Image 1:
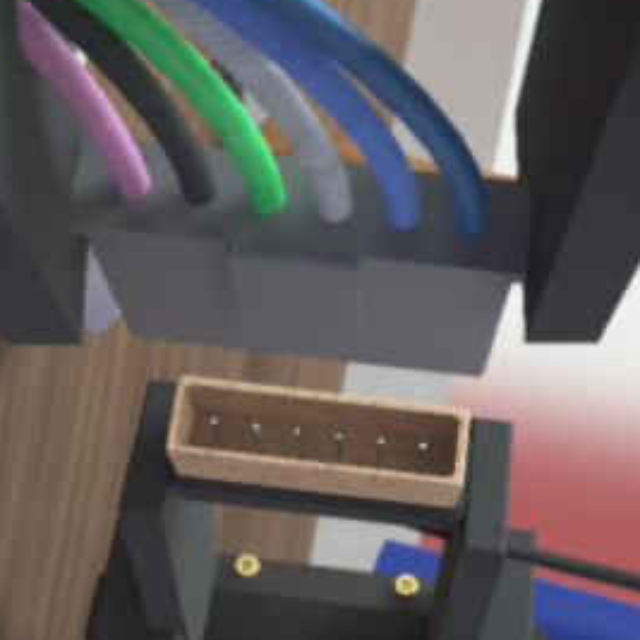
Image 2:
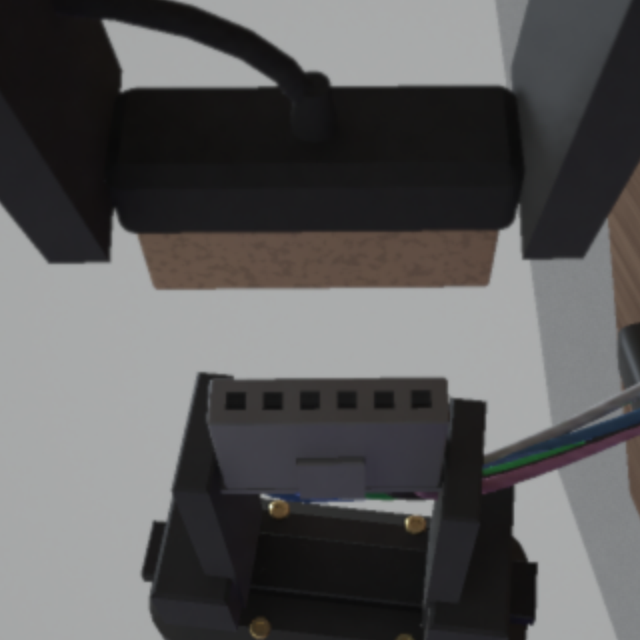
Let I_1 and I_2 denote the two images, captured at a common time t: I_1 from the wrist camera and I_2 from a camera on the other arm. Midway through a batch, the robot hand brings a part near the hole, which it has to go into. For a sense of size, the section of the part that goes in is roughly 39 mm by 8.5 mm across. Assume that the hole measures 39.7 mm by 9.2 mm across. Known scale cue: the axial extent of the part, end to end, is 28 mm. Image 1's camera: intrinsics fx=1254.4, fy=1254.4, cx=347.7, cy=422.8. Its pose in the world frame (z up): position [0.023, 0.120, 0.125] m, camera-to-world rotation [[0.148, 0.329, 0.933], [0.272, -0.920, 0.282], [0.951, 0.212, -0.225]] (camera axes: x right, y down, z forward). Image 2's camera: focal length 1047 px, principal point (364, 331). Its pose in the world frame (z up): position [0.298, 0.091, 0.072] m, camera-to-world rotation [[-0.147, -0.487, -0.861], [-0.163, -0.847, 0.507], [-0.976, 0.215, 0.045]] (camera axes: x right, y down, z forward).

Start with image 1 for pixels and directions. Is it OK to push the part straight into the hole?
Yes. It's lined up and straight, so slide it straight in.

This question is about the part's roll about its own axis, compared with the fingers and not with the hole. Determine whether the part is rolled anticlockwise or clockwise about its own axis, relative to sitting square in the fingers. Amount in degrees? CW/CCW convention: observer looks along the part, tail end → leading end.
clockwise, 7°
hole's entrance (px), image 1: (317, 430)
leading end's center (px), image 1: (310, 322)
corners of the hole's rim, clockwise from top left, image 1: (184, 383), (460, 416), (454, 478), (174, 444)
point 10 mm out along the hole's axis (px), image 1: (316, 408)
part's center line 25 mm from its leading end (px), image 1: (302, 220)
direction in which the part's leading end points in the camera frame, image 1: [0.00, 0.29, 0.96]
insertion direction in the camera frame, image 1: [0.00, 0.29, 0.96]
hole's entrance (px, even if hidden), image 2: (321, 252)
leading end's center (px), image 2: (328, 400)
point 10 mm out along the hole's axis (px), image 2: (324, 294)
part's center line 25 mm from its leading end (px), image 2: (332, 462)
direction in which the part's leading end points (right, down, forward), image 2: [0.00, -0.51, -0.86]
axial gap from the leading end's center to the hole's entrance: 41 mm
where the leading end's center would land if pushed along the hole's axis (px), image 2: (319, 252)
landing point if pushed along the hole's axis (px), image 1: (319, 430)
